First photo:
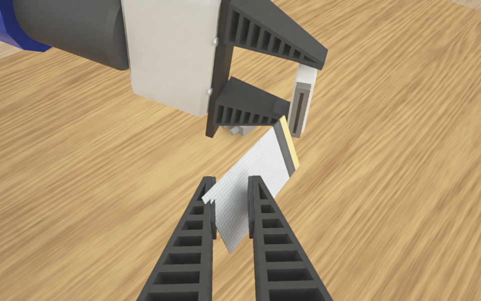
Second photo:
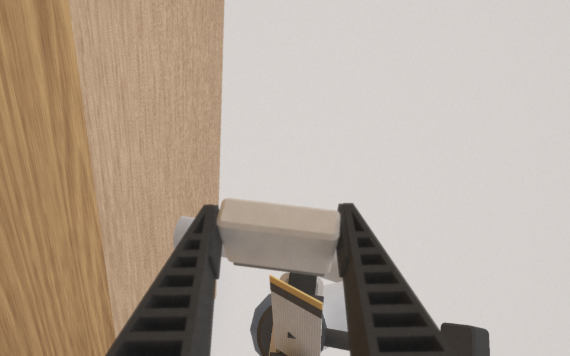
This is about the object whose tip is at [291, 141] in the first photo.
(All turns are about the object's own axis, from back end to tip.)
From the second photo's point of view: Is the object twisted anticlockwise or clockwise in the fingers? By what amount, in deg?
Clockwise, 24 deg

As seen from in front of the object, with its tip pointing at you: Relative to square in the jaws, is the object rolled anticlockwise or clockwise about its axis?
Clockwise
